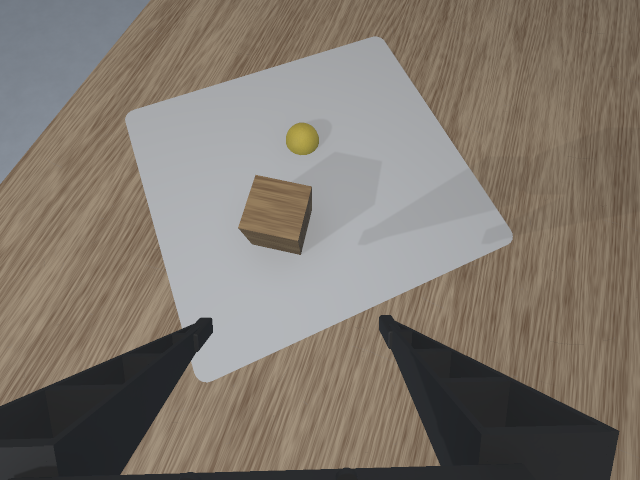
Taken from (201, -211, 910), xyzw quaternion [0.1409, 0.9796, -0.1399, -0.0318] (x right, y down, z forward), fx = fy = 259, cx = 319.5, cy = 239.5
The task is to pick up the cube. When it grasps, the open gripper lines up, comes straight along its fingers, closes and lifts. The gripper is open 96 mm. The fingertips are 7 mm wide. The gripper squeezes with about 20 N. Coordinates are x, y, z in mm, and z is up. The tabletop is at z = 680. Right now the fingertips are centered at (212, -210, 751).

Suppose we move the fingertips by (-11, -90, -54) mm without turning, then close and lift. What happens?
It's held firmly, and lifts cleanly.

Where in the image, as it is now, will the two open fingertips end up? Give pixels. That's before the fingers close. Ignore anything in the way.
(230, 215) and (340, 214)

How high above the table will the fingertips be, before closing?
17 mm

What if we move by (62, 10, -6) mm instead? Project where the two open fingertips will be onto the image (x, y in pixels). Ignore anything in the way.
(108, 377) and (280, 373)

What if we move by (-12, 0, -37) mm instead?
(248, 318) and (381, 316)
